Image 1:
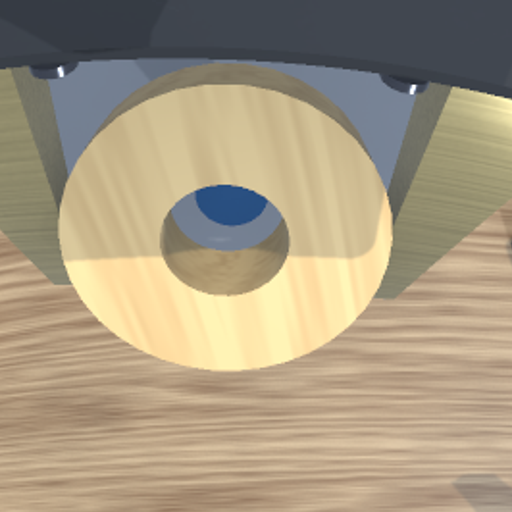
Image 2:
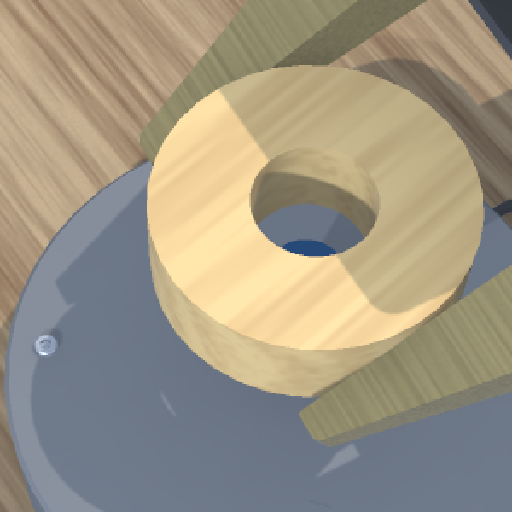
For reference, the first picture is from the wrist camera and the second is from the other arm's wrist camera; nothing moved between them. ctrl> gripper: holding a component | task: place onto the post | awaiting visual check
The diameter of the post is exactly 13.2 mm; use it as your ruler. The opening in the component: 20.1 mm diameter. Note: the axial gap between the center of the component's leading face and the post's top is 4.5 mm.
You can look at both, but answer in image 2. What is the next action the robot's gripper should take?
It's lined up and straight, so guide it straight on.
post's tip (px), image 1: (231, 194)
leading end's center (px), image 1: (227, 202)
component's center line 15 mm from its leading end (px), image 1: (224, 239)
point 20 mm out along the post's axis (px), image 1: (228, 242)
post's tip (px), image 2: (306, 273)
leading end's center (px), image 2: (307, 255)
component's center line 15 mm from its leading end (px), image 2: (314, 205)
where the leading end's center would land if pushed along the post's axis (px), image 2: (305, 269)
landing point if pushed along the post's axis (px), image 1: (228, 193)
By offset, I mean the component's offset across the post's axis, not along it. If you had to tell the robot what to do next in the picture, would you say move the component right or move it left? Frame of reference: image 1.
I'd say move it right.
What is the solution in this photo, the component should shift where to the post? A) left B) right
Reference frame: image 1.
B
